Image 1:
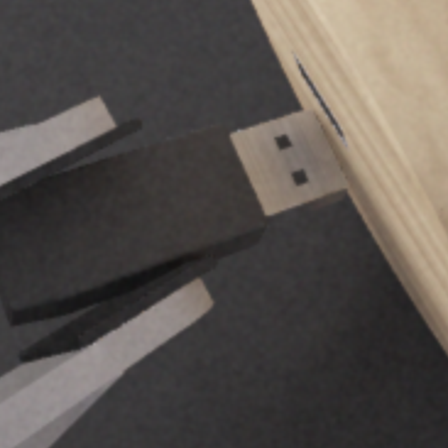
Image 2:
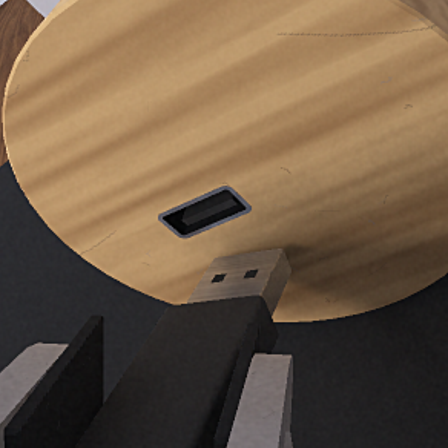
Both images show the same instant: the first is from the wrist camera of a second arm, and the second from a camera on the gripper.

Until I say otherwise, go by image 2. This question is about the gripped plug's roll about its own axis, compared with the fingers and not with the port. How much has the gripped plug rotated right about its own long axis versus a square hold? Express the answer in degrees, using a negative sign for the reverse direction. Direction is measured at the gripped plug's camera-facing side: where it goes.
-20

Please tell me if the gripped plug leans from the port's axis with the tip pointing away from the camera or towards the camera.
away

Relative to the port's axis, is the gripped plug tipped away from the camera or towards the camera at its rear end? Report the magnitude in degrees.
12° towards

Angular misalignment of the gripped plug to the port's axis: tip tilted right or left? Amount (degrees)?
13° right

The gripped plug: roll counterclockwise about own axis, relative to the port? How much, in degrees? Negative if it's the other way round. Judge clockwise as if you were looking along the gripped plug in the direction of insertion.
-13

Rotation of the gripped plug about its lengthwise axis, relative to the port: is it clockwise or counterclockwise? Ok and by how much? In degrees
13° clockwise

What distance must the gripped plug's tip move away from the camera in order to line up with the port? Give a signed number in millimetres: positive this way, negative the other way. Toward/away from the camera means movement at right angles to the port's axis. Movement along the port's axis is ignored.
-8

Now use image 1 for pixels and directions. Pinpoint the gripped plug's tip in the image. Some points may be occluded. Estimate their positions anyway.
(328, 153)

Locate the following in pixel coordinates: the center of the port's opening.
(320, 100)

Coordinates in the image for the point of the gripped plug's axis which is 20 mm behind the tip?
(181, 203)

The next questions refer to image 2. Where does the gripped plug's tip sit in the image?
(253, 264)

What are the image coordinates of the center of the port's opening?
(204, 213)

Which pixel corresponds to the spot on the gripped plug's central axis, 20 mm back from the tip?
(199, 365)

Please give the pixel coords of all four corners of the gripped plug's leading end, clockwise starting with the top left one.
(213, 256), (283, 247), (292, 271), (223, 280)

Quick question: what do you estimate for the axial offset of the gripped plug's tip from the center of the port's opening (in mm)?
1

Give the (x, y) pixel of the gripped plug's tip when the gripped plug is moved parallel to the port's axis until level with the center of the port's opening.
(254, 256)

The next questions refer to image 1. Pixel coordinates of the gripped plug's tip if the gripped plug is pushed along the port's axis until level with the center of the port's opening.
(338, 148)
